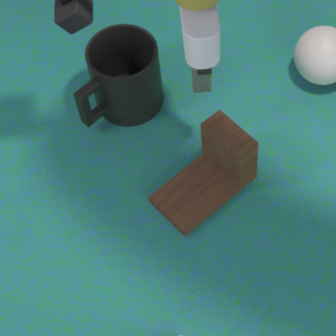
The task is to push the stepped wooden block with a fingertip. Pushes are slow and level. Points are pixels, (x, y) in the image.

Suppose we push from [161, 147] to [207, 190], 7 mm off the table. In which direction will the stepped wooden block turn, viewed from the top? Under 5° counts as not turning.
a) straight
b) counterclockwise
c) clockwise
b
